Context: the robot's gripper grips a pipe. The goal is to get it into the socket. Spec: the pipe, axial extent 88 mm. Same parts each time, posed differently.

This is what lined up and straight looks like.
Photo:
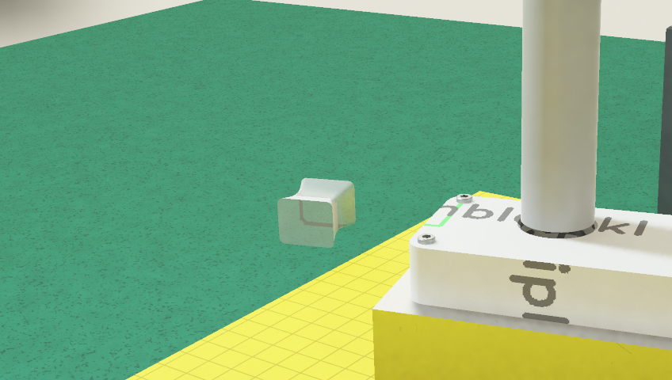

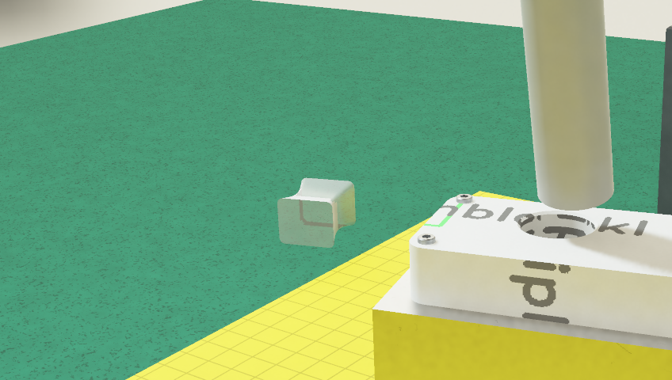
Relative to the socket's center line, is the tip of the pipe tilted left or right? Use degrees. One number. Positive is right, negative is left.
4.8
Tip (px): x=575, y=191

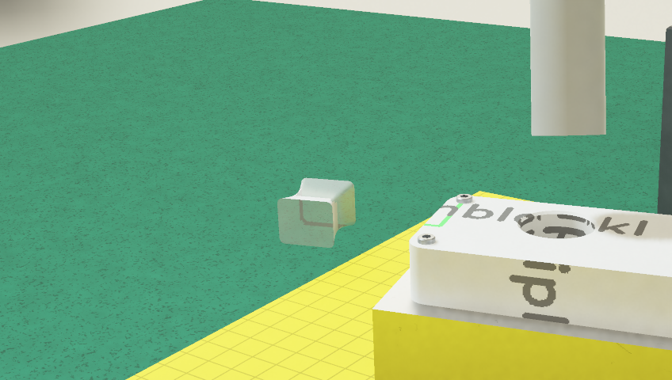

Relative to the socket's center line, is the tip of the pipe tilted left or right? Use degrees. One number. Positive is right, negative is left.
1.8
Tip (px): x=568, y=135
